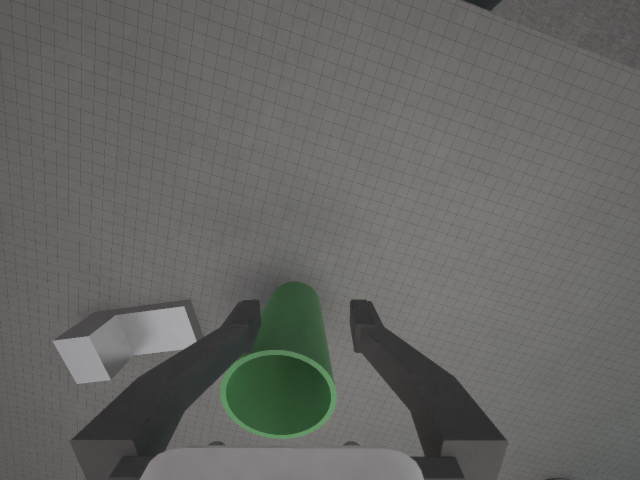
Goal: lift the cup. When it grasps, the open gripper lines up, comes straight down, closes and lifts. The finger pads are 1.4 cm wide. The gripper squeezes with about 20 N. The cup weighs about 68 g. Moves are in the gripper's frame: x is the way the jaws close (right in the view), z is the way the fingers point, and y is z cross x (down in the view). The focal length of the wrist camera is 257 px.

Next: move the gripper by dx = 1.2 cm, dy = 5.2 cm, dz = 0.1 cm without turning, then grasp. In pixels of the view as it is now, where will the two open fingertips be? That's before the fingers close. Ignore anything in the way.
(285, 382) and (366, 382)

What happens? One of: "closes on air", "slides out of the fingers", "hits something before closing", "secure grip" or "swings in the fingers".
secure grip

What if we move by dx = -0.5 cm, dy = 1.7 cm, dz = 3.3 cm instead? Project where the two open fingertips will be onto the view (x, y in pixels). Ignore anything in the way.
(266, 306) and (337, 306)

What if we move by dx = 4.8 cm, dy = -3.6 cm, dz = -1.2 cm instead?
(349, 262) and (455, 262)

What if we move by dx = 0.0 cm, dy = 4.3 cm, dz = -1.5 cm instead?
(260, 392) and (350, 392)

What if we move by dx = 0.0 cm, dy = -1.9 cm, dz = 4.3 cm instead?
(272, 253) and (344, 253)

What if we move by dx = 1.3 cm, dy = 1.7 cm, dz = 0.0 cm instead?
(285, 336) and (371, 336)

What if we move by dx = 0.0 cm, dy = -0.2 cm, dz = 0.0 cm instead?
(260, 308) and (349, 308)

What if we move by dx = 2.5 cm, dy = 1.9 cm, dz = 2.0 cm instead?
(307, 318) and (383, 318)

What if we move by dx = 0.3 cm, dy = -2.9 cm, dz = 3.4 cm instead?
(272, 244) and (349, 244)
